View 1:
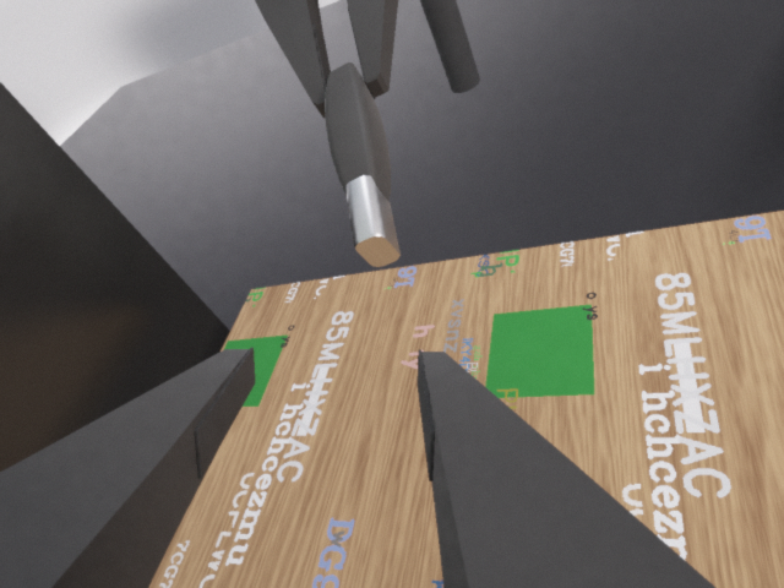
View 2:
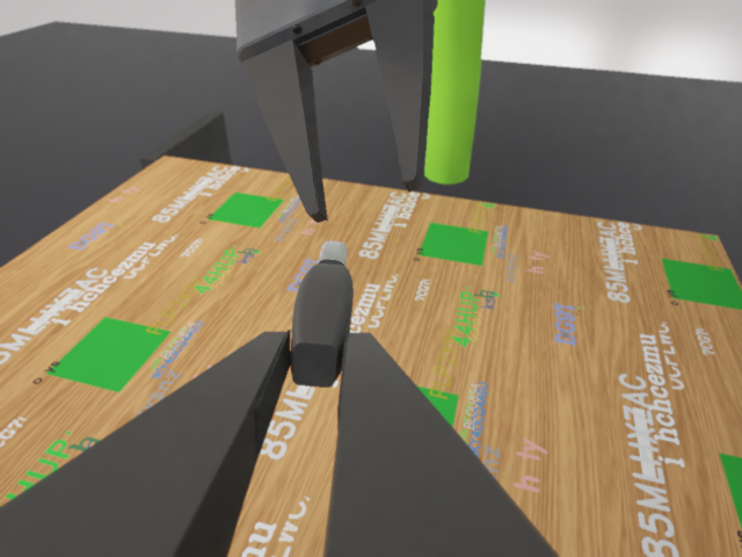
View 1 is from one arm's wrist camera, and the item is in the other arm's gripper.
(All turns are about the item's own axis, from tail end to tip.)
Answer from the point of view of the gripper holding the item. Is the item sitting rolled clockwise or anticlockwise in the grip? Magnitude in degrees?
4.8 degrees clockwise
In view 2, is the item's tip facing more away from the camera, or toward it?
Away
